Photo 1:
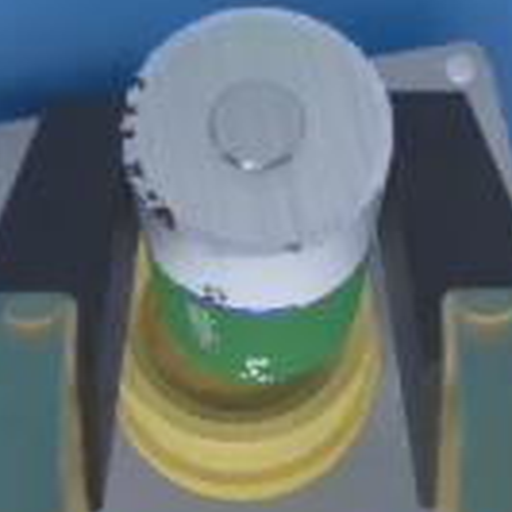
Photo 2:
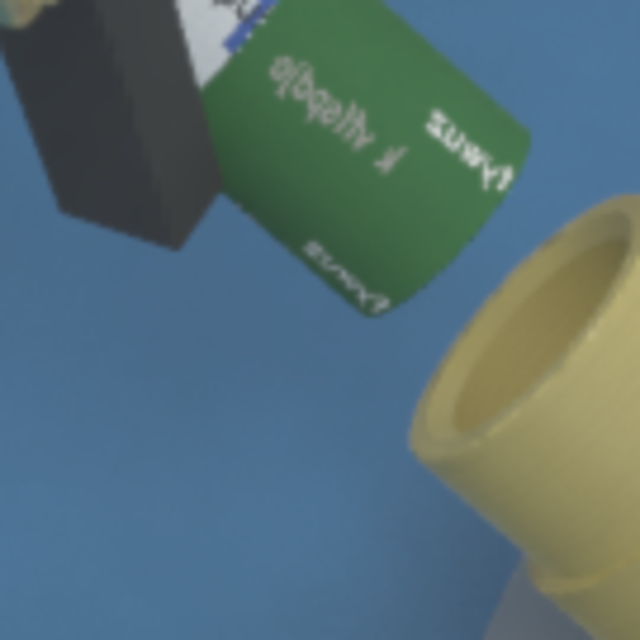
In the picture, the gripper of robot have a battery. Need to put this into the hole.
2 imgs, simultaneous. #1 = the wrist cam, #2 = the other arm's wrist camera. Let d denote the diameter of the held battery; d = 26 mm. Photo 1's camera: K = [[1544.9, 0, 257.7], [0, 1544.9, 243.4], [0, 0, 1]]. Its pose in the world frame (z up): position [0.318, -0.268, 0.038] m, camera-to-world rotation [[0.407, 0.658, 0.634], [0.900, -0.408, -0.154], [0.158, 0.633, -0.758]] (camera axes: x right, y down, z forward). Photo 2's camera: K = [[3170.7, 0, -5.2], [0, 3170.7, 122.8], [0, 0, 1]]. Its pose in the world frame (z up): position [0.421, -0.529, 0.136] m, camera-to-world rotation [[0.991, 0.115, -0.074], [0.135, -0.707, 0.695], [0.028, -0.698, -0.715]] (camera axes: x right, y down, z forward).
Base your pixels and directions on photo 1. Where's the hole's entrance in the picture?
(238, 311)
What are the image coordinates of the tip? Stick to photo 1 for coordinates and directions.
(259, 281)
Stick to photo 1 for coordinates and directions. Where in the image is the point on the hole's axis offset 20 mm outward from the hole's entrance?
(235, 266)
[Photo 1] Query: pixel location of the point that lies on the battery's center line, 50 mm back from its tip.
(257, 127)
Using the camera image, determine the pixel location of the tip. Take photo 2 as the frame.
(446, 224)
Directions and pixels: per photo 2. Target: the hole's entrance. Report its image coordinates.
(527, 324)
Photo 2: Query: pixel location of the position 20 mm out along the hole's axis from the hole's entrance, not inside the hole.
(386, 201)
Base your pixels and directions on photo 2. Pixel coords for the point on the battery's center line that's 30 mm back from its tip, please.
(233, 36)
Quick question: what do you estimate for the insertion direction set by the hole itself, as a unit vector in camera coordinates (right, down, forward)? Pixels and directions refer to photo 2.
[0.75, 0.65, 0.12]
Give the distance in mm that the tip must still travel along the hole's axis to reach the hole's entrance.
13.2 mm
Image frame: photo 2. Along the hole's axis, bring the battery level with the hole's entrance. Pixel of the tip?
(539, 304)
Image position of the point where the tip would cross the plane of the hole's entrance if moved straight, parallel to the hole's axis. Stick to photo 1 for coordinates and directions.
(259, 310)
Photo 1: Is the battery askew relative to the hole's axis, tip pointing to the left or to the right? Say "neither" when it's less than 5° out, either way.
neither
